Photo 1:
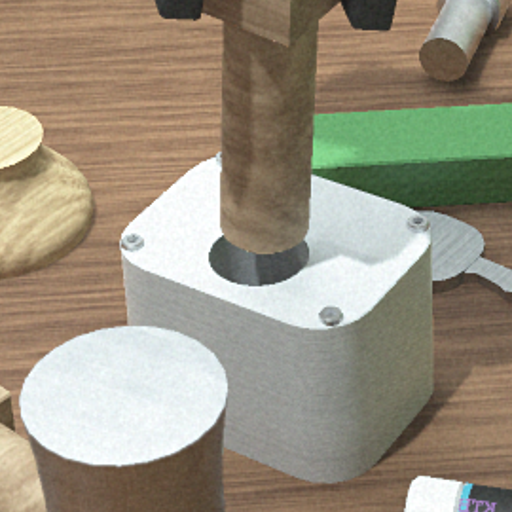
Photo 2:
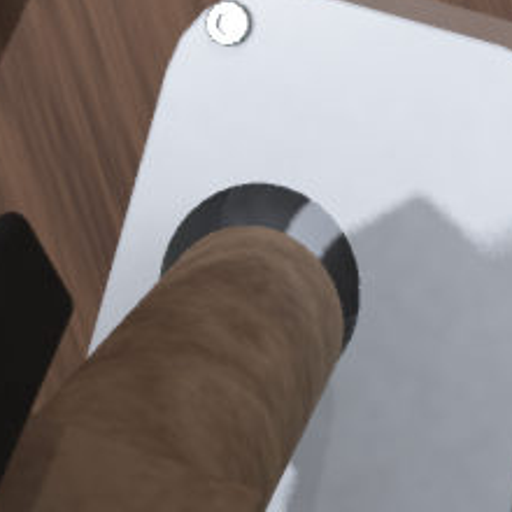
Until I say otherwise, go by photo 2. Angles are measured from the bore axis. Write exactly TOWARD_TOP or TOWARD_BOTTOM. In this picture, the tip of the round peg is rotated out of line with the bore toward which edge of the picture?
TOWARD_TOP
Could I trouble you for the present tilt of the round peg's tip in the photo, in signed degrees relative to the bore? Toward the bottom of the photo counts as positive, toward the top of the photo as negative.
-5°
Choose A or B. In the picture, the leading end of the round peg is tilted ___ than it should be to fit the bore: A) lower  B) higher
B
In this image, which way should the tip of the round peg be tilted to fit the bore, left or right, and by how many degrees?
Left, 2 degrees
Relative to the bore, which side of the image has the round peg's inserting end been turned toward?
Right
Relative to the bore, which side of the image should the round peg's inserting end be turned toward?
Left
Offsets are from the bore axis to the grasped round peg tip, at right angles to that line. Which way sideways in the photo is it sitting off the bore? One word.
right
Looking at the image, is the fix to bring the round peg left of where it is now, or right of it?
The fix is to bring it left.
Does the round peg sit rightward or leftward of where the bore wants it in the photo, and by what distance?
Rightward, 0.7 mm
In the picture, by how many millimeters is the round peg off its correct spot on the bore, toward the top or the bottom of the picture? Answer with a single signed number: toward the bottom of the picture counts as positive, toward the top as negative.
+1.3 mm
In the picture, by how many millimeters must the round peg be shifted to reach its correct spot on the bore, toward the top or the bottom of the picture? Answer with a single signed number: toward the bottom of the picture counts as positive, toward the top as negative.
-1.3 mm
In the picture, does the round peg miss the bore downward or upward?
It misses downward in the picture.
